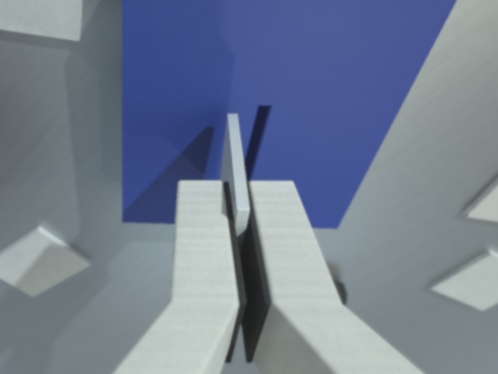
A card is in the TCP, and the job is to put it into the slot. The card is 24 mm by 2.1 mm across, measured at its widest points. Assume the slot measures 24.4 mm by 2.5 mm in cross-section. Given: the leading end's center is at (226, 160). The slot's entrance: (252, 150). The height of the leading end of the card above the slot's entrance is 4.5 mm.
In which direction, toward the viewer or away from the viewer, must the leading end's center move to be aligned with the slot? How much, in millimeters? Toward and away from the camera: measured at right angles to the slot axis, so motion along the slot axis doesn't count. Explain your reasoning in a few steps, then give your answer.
Leading end at (226, 160), slot at (252, 150)
Gap along the axis ≈ 4.5 mm
Pushed straight in, it lands at (224, 148)
Its miss has a component of 9.3 px toward the viewer
Scale that way ≈ 3.25 px/mm
Offset = 9.3 / 3.25 = 2.9 mm
Answer: away, 2.9 mm
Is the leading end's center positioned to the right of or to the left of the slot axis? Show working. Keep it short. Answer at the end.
Leading end at (226, 160), slot at (252, 150)
Gap along the axis ≈ 4.5 mm
Pushed straight in, it lands at (224, 148)
Its miss has a component of 27.2 px to the left
Scale that way ≈ 4.27 px/mm
Offset = 27.2 / 4.27 = 6.4 mm
Answer: left
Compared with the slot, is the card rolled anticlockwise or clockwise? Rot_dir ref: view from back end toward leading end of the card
anticlockwise
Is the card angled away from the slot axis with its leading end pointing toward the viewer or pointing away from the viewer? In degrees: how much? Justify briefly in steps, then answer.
Leading end at (226, 160)
10 mm back along its center line: (228, 186)
If it were straight, that would be at (231, 189)
The difference has a component of 3.6 px toward the viewer
At about 3.33 px/mm, that's 3.6 / 3.33 = 1.1 mm
Its back end leans asin(1.1 / 10) = 6° that way, so its leading end points away from the viewer
Answer: away, 6°
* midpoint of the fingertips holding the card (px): (229, 216)
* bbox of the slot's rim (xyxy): [237, 106, 270, 188]
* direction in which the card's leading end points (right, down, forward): [0.08, -0.69, 0.72]
